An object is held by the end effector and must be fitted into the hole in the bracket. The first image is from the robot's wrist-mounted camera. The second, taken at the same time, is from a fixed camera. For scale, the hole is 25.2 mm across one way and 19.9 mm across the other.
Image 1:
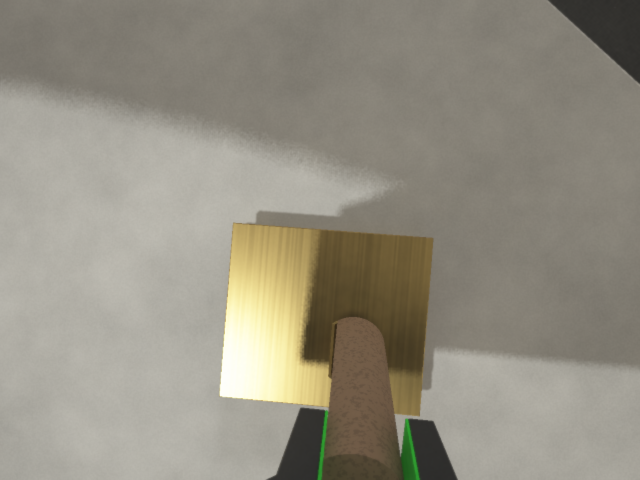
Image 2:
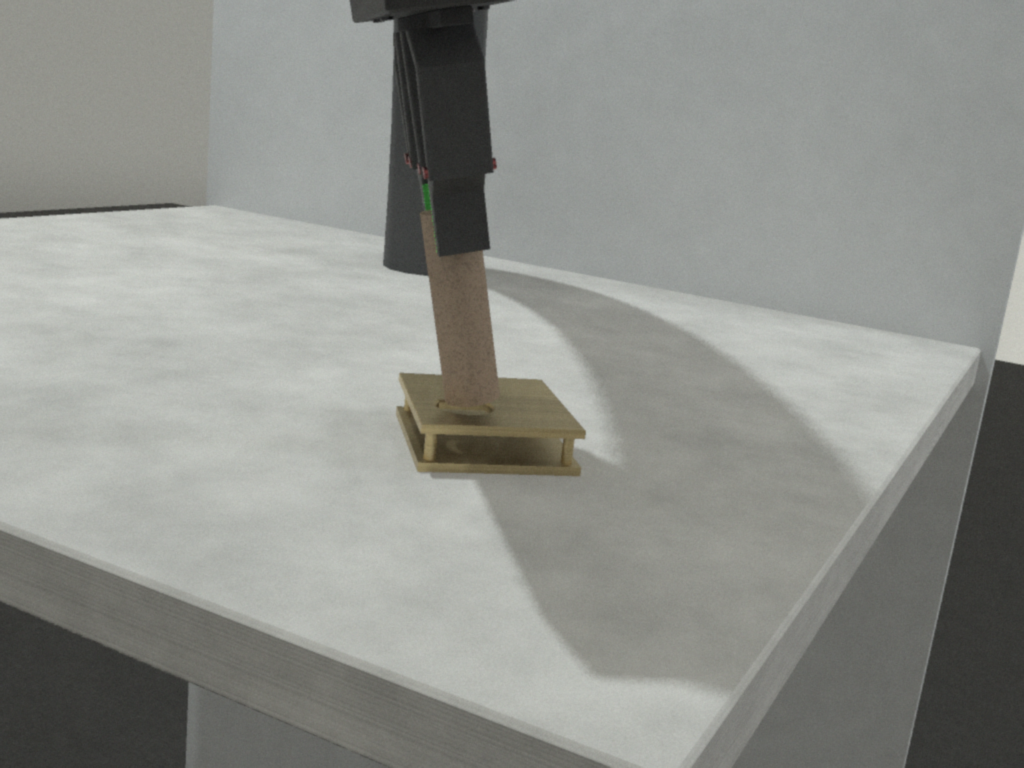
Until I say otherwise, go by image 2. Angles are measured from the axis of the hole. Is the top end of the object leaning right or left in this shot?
Left.
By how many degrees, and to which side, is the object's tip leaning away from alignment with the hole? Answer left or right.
12 degrees, right
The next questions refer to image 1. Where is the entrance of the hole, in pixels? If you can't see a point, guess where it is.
(350,351)
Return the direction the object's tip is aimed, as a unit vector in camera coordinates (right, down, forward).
[0.07, -0.21, 0.98]
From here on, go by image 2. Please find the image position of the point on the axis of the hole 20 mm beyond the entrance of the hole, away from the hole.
(468,362)
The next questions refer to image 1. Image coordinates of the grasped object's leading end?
(353,346)
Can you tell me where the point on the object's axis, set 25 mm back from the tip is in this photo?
(352,376)
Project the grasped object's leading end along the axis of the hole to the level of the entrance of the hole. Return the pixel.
(353,344)
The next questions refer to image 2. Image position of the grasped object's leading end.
(472,397)
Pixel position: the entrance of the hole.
(464,405)
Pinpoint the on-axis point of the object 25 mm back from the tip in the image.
(465,343)
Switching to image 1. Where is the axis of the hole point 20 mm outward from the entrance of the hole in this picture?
(351,363)
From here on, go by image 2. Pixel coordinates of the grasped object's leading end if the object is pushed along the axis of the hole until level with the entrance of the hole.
(471,406)
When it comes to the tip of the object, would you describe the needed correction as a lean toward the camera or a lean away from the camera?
Toward
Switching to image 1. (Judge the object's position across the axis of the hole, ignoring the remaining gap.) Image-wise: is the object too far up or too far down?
Too far up
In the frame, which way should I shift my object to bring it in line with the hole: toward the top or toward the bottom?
bottom
